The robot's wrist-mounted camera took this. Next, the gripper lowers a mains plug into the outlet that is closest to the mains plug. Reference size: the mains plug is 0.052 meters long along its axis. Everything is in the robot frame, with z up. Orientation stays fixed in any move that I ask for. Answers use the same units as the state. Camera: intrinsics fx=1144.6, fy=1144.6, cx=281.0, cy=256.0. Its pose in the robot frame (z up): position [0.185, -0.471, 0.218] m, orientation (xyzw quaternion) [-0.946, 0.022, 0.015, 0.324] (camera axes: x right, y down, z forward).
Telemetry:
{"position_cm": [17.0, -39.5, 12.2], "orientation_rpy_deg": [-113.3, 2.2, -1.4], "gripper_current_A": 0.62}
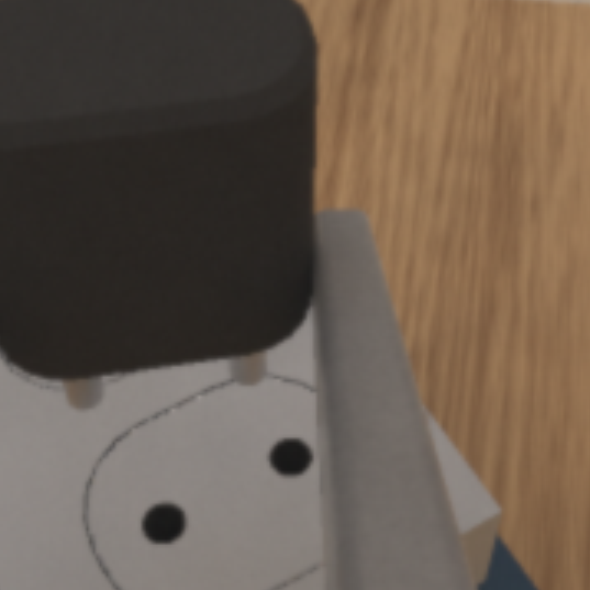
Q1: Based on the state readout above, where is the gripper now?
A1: [17.0, -39.5, 12.2]
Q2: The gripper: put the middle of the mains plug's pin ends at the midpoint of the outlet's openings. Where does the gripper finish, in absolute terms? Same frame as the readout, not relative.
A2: [17.5, -39.6, 9.7]
